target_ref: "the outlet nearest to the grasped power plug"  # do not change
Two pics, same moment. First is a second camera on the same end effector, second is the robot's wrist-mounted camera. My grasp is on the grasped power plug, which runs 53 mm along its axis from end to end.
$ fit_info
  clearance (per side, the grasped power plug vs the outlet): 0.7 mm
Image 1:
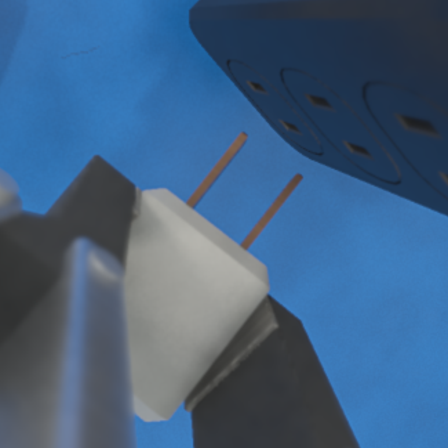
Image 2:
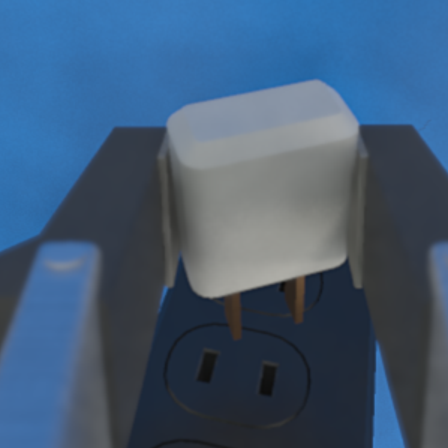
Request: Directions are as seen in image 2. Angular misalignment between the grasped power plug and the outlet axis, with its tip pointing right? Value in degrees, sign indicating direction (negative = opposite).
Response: 5

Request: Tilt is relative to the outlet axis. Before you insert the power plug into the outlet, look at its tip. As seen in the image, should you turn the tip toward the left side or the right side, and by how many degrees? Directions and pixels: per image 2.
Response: The left side, 5 degrees

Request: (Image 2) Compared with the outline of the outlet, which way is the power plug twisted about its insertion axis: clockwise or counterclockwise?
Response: It's twisted counterclockwise.

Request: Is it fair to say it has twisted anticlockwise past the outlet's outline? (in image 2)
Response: Yes

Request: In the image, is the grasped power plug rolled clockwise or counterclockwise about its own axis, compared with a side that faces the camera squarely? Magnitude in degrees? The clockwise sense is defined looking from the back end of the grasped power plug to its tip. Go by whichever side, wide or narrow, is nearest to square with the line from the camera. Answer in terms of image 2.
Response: Counterclockwise, 18°

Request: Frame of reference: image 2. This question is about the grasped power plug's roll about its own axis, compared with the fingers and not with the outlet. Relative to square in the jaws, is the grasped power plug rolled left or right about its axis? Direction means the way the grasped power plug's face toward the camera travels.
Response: Right

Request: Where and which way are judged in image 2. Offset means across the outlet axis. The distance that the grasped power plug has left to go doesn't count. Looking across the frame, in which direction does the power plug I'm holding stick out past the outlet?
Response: To the right.

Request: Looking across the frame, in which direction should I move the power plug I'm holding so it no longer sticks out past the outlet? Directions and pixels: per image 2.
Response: To the left.

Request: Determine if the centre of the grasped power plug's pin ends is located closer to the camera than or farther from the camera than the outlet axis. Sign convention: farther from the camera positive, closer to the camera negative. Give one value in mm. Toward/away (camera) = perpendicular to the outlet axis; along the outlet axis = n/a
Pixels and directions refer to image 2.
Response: 4

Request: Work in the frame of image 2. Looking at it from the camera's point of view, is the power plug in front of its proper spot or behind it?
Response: behind

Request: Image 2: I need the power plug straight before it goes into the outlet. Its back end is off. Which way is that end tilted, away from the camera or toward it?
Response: Toward the camera.

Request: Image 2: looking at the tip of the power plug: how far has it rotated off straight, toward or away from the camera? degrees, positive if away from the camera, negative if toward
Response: +6°

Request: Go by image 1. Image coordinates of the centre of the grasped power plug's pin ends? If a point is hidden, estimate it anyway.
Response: (271, 156)

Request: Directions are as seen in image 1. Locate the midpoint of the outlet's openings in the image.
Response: (339, 126)

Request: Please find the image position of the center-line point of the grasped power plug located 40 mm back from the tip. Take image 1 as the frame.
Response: (140, 323)

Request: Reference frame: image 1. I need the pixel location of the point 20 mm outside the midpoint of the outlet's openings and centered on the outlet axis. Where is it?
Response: (262, 203)

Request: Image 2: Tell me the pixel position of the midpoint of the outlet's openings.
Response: (237, 372)

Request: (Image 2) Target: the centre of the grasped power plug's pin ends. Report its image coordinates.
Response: (263, 319)

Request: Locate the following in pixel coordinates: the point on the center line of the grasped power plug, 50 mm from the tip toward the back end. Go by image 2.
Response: (261, 122)

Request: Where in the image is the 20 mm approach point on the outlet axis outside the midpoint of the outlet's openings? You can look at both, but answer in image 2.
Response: (245, 302)

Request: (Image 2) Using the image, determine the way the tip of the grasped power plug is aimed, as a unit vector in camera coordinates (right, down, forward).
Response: [0.03, 0.80, 0.60]

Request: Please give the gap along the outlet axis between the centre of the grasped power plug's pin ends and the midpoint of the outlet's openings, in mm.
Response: 12 mm

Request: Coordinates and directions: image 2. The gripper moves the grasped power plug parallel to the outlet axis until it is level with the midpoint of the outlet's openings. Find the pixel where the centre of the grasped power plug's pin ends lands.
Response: (258, 360)

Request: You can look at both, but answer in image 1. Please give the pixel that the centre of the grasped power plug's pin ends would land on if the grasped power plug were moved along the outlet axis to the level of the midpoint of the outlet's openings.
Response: (317, 110)
